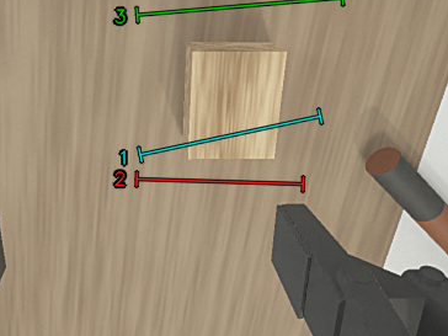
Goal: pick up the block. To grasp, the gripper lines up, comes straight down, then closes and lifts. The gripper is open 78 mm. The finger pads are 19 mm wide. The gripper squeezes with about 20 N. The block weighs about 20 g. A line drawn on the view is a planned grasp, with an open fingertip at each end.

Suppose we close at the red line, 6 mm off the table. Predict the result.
The fingers miss it, and close on air.
